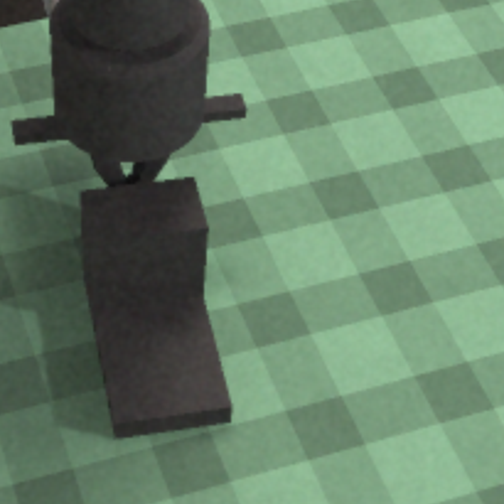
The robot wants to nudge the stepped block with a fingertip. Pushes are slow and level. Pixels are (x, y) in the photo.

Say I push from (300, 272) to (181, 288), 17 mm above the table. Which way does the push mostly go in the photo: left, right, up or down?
left

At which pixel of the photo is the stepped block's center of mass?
(147, 286)

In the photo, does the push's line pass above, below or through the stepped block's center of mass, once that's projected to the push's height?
Through it

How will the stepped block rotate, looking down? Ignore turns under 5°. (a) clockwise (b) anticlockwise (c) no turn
c
